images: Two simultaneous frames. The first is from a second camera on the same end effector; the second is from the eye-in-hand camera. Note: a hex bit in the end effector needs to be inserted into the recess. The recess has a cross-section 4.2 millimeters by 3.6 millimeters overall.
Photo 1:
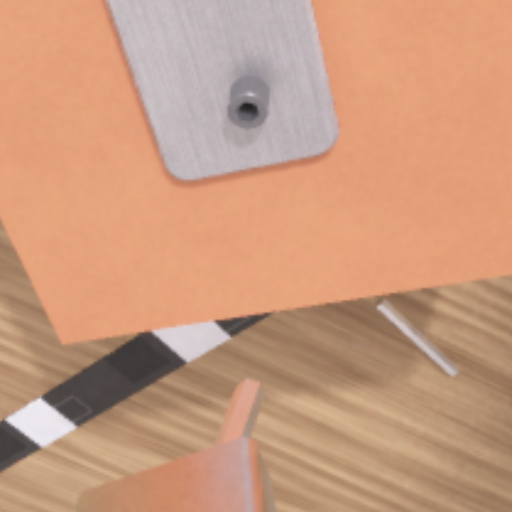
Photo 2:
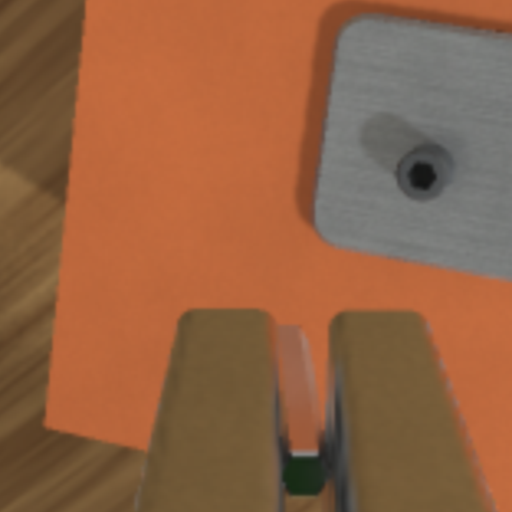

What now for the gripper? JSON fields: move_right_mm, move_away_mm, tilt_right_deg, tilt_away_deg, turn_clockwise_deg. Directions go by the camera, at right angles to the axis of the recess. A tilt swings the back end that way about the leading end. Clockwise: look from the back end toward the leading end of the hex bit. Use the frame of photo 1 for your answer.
{"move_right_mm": -4.4, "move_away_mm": 1.3, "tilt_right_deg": 9, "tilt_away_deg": 14, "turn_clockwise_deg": 7}
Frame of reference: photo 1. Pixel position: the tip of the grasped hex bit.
(251, 390)
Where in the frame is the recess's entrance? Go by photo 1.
(247, 112)
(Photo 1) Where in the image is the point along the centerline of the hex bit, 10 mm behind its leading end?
(235, 431)
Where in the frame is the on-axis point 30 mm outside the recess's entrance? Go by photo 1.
(236, 218)
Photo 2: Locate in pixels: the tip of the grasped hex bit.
(288, 341)
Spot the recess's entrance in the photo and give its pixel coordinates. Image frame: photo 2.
(421, 175)
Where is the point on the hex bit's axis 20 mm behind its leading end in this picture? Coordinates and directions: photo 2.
(295, 400)
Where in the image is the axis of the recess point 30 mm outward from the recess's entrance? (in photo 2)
(376, 219)
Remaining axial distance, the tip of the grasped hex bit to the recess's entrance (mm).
67.8 mm
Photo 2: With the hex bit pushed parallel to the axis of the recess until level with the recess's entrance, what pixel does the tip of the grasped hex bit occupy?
(415, 208)
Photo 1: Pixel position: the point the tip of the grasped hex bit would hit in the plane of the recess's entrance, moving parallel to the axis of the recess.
(273, 107)
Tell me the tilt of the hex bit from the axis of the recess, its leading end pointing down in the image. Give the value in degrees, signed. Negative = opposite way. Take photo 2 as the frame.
2
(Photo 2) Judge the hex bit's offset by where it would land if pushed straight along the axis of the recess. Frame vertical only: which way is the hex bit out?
Toward the bottom
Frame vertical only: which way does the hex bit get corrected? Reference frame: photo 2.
Toward the top
